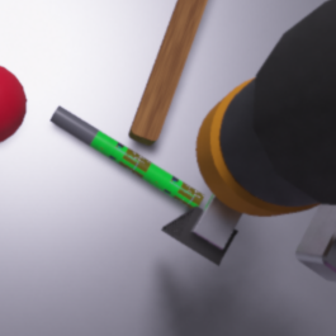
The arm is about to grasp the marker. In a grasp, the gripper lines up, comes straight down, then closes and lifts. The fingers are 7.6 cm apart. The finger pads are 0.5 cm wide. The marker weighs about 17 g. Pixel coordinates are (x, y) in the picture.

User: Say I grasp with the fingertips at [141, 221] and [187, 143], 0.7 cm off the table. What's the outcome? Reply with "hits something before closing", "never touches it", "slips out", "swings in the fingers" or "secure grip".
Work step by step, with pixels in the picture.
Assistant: Way in: clear.
The fingers overlap it by 0.9 cm from their tips.
Width at the pads: 1.5 cm
Once gripped, the pads press on it head-on.
Weight: about 17 g
Center of mass: [125, 157], 3.8 cm horizontally from the middle of where it's gripped
The pads can hold that.
Answer: secure grip
